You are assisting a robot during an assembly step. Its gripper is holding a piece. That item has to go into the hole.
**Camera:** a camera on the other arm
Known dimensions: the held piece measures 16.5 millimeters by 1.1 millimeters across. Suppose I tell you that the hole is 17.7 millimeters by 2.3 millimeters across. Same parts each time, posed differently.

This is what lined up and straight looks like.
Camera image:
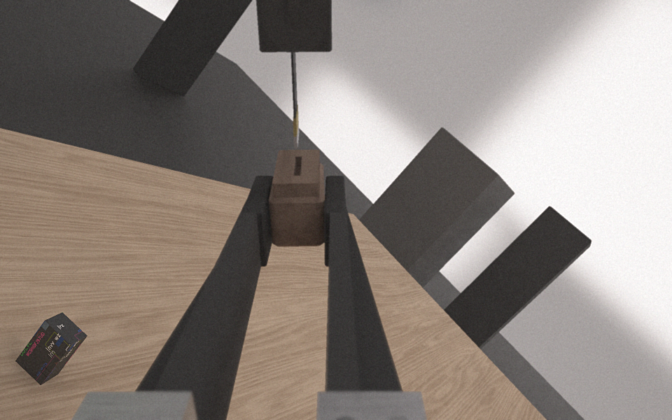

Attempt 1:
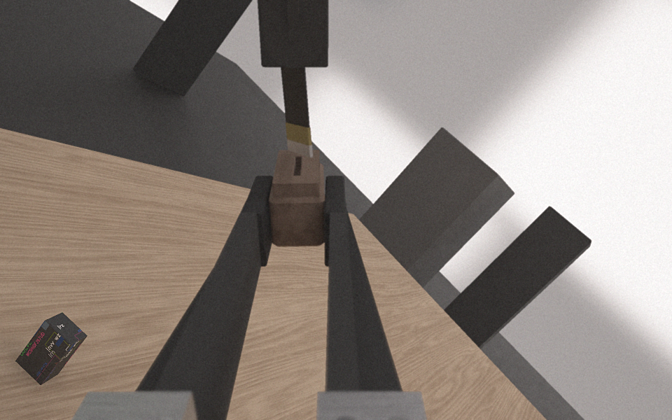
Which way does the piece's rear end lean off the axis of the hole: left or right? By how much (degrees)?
left, 2.9°
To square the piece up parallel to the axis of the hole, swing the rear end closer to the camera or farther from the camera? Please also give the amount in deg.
closer, 8.5°
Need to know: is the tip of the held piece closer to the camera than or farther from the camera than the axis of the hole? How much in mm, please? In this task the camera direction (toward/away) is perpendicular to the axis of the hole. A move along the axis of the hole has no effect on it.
farther, 1.4 mm
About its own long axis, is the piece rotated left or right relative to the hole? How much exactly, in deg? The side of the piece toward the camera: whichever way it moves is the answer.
right, 30.4°
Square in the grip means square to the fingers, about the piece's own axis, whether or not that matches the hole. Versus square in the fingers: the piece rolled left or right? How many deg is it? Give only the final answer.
right, 30.8°
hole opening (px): (297, 165)
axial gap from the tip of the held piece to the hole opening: 3.9 mm

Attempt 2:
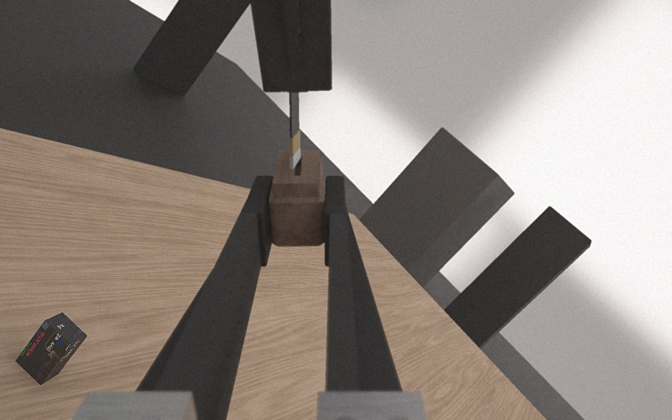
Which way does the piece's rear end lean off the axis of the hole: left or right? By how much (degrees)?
right, 1.3°
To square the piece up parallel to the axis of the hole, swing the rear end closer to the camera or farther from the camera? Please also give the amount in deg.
closer, 8.7°
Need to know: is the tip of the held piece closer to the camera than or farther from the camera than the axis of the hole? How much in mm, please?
closer, 5.9 mm
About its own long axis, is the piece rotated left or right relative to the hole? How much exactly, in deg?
left, 6.1°
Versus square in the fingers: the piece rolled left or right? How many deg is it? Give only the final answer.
left, 6.9°
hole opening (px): (297, 165)
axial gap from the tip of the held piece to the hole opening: 3.3 mm

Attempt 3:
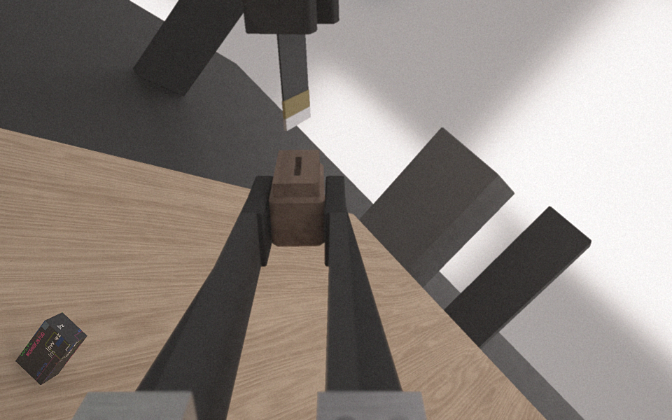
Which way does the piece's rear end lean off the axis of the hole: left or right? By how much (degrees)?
left, 1.8°
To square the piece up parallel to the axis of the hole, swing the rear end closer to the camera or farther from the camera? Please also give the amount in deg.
closer, 0.1°
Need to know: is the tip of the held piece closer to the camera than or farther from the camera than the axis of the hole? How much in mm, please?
farther, 4.6 mm
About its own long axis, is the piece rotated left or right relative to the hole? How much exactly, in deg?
left, 28.2°
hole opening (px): (297, 165)
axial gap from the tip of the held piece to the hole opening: 13.7 mm

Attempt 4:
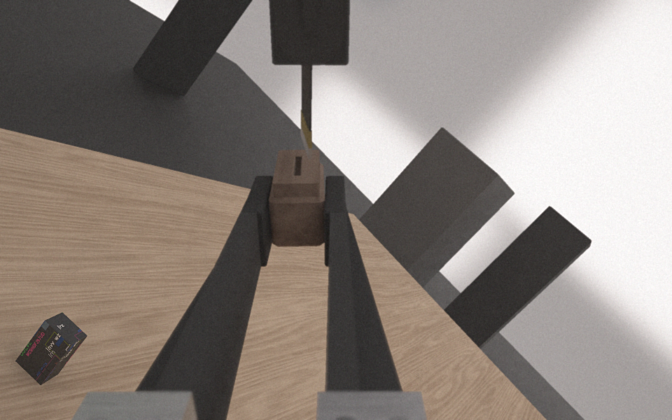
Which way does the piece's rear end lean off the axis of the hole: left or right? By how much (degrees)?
right, 1.7°
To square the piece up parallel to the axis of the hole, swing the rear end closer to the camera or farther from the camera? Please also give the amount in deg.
farther, 8.7°
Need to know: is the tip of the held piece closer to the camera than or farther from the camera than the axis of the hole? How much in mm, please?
closer, 3.5 mm
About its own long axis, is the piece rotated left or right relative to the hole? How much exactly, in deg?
right, 10.2°
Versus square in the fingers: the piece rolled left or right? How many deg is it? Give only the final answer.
right, 10.9°
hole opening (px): (297, 165)
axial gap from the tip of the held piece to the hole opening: 8.0 mm

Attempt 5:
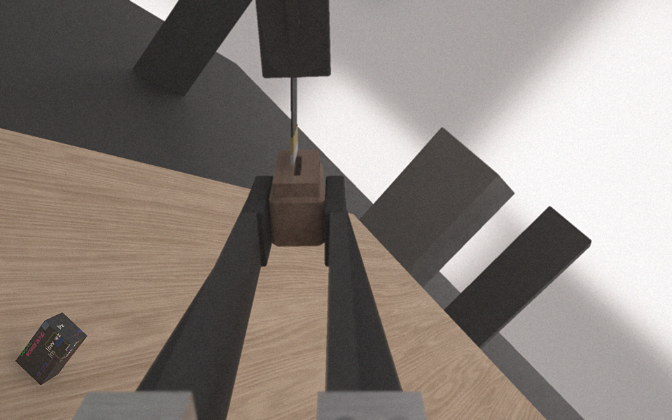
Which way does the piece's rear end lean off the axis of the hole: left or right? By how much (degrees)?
right, 2.0°
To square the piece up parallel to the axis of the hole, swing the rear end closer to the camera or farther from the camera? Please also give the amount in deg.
closer, 0.9°
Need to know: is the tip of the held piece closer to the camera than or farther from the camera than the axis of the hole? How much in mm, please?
farther, 3.3 mm
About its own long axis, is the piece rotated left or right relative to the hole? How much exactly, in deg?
left, 2.9°
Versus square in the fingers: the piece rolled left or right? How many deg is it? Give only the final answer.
left, 2.9°
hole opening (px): (297, 165)
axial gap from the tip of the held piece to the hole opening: 1.6 mm

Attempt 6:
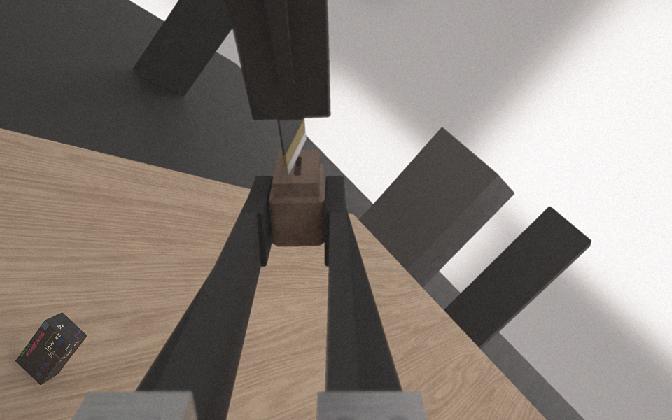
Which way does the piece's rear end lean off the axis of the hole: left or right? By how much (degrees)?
left, 3.1°
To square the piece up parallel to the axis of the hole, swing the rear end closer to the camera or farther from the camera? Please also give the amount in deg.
farther, 28.9°
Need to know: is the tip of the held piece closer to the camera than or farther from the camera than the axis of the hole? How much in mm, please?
closer, 6.9 mm
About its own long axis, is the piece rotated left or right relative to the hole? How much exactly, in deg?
left, 20.8°
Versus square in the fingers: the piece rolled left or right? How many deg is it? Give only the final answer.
left, 20.8°
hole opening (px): (297, 165)
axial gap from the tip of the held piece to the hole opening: 6.1 mm

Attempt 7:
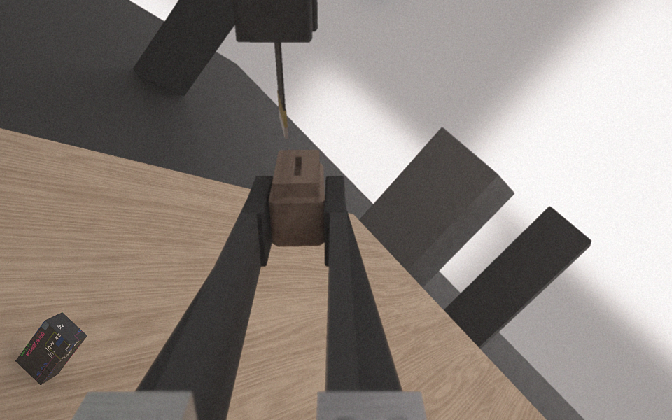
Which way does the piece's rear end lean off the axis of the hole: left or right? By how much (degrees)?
left, 0.9°
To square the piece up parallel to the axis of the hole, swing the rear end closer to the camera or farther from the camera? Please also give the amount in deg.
farther, 10.0°
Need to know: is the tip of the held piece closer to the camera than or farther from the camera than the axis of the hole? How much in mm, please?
farther, 3.2 mm
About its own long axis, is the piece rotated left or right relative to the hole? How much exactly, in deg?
right, 10.1°
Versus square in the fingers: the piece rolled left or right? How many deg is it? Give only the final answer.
right, 14.2°
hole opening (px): (297, 165)
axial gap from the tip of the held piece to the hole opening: 13.1 mm
